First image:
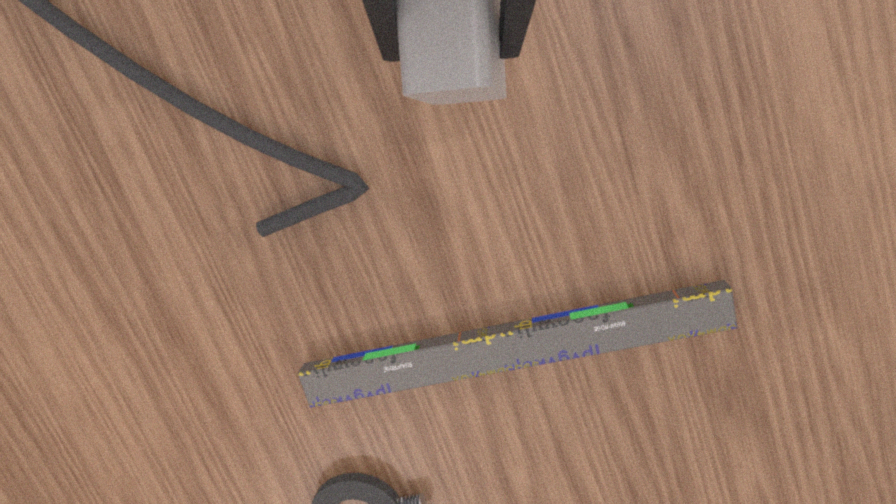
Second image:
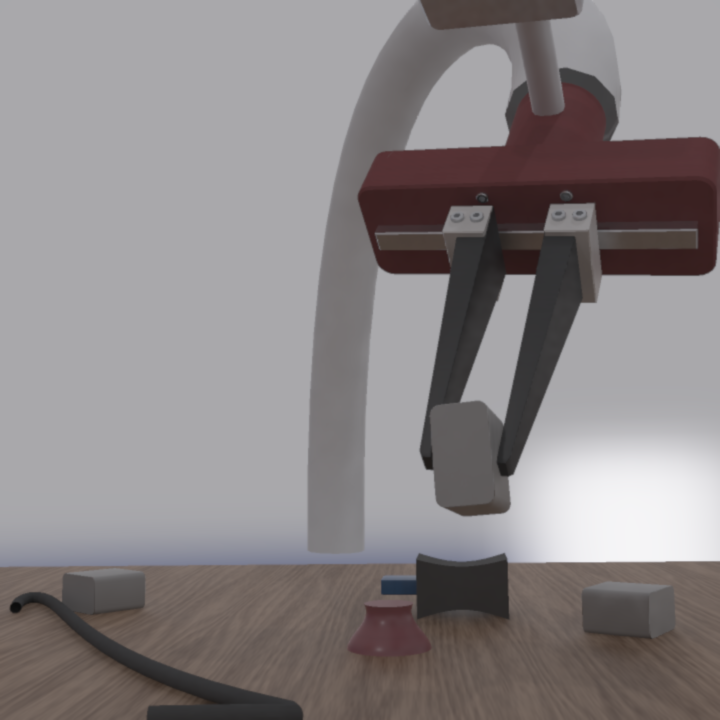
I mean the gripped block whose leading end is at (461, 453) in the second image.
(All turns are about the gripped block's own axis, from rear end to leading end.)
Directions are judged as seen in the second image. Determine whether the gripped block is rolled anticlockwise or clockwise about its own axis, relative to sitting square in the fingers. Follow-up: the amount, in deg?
10.6 degrees anticlockwise
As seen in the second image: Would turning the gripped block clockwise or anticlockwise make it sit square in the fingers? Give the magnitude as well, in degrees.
10.6 degrees clockwise
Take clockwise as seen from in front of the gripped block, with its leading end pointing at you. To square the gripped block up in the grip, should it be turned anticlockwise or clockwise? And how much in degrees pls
10.6 degrees clockwise
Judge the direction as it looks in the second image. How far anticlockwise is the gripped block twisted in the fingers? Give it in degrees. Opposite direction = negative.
10.6
